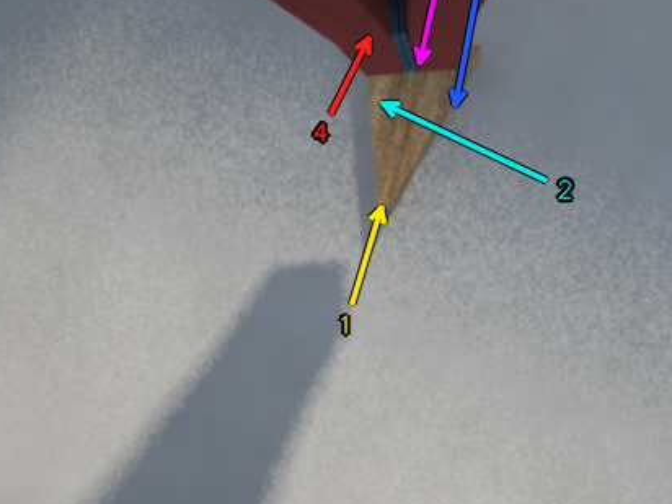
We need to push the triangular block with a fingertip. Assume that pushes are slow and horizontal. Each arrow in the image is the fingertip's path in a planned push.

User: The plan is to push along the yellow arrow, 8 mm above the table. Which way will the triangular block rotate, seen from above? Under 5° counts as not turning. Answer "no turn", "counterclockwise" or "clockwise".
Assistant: no turn
